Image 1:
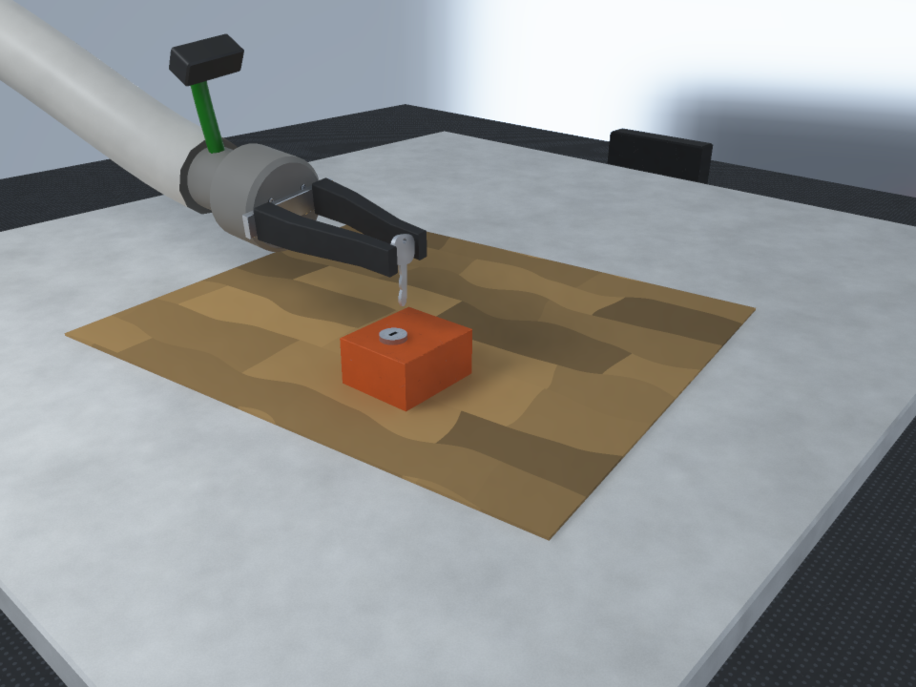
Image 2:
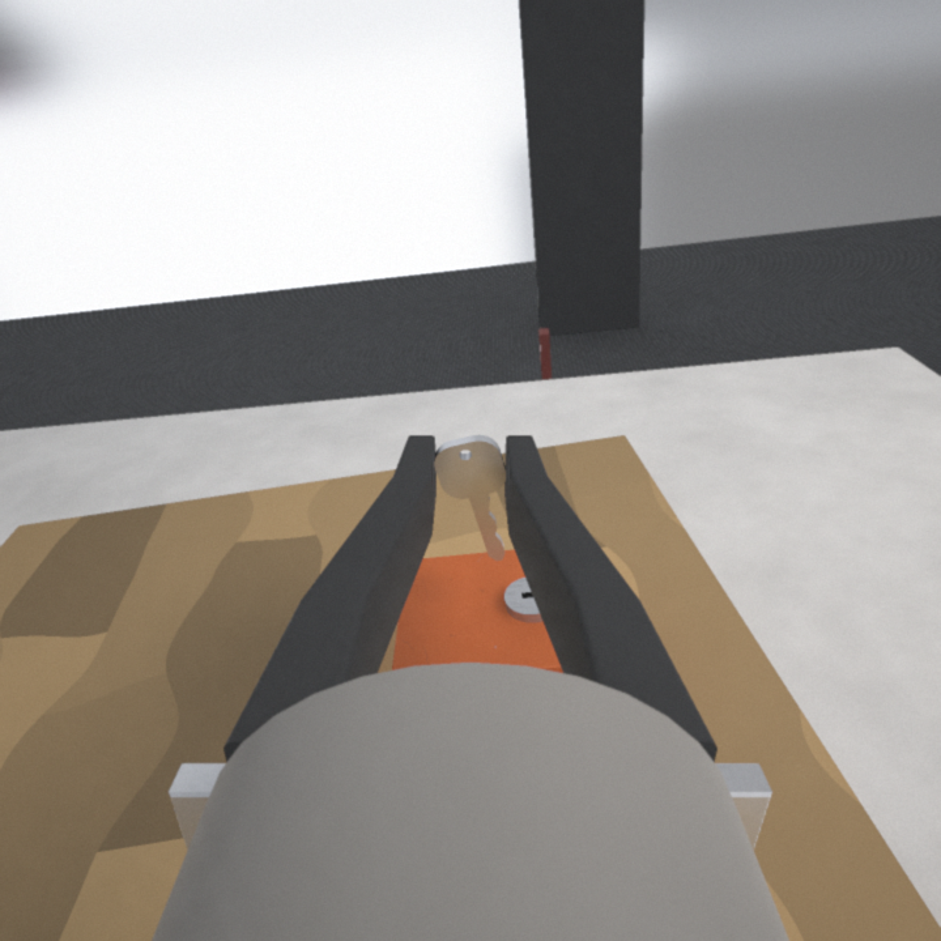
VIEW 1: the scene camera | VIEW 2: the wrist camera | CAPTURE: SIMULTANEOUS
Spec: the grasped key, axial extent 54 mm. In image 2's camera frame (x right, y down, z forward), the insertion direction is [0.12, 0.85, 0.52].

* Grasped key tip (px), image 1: (402, 305)
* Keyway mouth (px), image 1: (393, 333)
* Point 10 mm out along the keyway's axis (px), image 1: (392, 321)
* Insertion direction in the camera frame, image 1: [-0.01, 0.90, 0.44]
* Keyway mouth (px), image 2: (531, 594)
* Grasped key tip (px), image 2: (499, 558)
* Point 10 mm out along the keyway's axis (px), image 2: (529, 574)
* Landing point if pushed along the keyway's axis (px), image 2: (504, 597)
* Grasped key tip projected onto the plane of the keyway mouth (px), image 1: (402, 329)

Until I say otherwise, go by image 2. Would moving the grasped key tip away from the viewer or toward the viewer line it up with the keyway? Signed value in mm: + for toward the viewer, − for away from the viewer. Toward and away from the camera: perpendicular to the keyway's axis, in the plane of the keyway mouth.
0.1

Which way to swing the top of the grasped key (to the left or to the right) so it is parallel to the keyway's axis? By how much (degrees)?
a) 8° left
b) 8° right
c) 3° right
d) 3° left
b

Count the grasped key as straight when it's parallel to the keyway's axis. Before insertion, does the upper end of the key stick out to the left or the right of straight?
left

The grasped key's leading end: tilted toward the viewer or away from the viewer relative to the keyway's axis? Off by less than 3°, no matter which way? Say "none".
Away

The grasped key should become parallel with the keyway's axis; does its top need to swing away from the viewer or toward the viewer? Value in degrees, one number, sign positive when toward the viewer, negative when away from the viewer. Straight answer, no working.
-5

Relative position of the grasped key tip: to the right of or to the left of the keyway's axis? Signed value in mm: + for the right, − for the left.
-10.5

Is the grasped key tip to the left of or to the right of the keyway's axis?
Left

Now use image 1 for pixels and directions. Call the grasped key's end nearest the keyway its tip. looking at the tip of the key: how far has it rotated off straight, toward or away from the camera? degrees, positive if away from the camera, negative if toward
-9°

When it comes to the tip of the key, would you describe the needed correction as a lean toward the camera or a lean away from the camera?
Away
